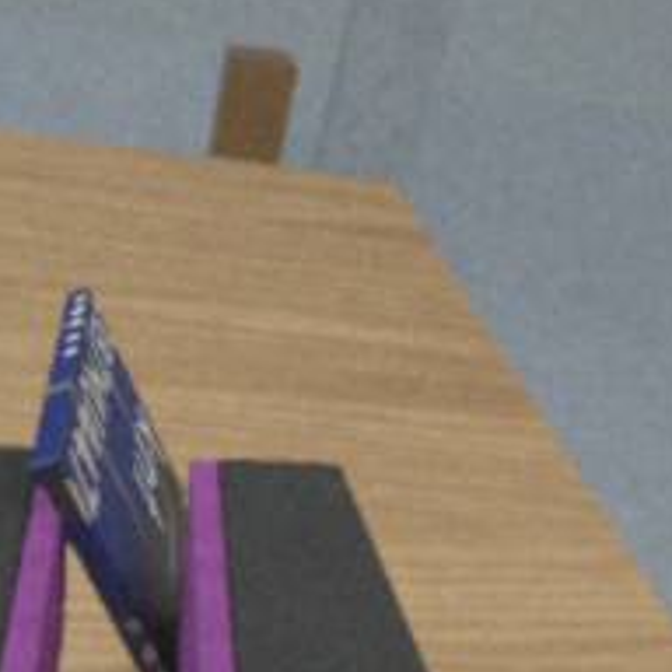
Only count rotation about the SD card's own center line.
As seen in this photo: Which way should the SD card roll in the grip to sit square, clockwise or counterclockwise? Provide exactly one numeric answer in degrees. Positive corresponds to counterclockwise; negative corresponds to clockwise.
-25.8

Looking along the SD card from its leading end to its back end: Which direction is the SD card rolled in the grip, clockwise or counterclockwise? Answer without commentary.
clockwise
